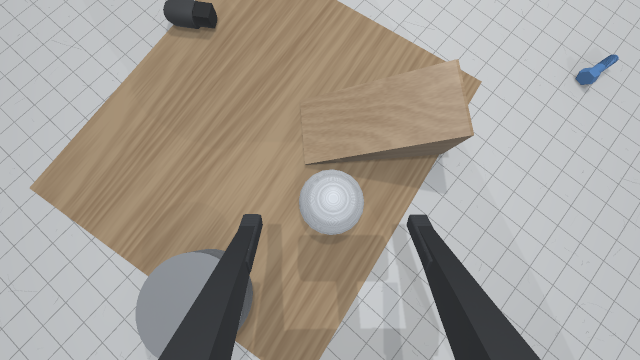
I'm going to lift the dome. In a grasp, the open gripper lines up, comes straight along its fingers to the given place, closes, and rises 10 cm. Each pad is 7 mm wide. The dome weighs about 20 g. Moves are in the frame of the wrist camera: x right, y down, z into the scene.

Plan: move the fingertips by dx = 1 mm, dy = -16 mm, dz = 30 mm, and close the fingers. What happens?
It slips out of the fingers as they lift.
